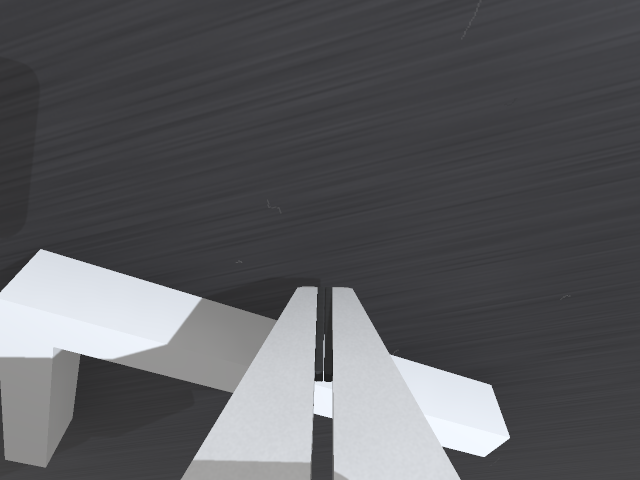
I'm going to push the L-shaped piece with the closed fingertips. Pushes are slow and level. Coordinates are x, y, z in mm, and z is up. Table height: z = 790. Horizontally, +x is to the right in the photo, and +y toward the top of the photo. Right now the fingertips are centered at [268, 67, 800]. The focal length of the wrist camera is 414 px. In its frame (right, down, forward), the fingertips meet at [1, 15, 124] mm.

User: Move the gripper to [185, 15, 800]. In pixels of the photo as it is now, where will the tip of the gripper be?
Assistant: [103, 388]

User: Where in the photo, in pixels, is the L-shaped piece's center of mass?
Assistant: [201, 370]

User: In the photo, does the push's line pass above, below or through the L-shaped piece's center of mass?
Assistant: Above it

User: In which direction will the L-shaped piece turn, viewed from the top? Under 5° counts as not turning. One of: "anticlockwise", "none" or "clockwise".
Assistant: anticlockwise
